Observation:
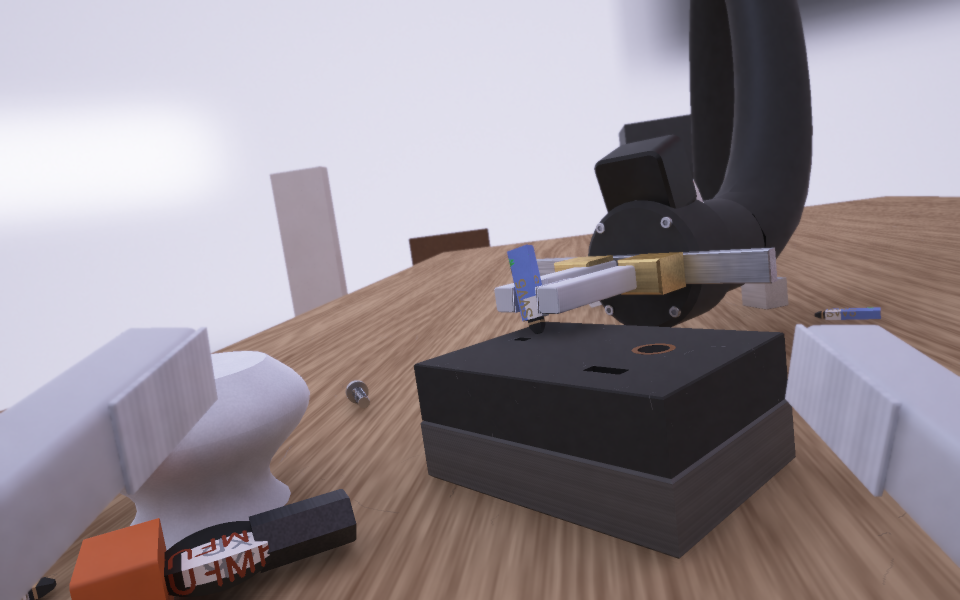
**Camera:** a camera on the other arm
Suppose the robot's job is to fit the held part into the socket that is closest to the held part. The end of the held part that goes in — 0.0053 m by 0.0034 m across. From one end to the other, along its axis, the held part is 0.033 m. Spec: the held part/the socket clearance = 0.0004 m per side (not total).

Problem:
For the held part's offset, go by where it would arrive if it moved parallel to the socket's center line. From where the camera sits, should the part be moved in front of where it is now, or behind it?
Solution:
in front

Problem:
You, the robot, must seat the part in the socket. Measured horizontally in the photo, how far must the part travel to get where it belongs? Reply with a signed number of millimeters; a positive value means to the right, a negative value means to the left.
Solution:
-6.4 mm

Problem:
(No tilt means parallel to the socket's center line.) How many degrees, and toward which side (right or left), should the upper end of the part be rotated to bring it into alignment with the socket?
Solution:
5.4° to the right

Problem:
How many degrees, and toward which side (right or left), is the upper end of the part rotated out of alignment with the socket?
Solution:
5.4° to the left

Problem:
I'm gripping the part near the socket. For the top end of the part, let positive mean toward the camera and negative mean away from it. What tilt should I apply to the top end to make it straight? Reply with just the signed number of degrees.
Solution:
15.9

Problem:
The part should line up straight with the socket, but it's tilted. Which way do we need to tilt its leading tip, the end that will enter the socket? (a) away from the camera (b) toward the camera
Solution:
a

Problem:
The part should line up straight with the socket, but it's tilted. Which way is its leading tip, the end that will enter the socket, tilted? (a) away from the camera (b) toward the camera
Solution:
b
